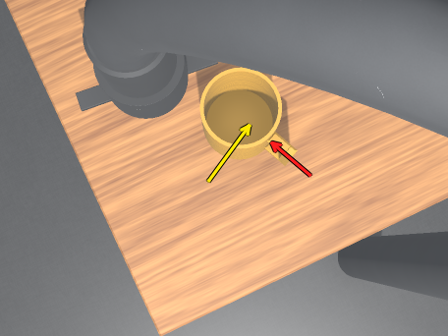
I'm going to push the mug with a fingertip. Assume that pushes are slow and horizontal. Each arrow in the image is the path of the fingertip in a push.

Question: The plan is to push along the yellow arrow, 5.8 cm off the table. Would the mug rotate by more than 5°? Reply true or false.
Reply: true
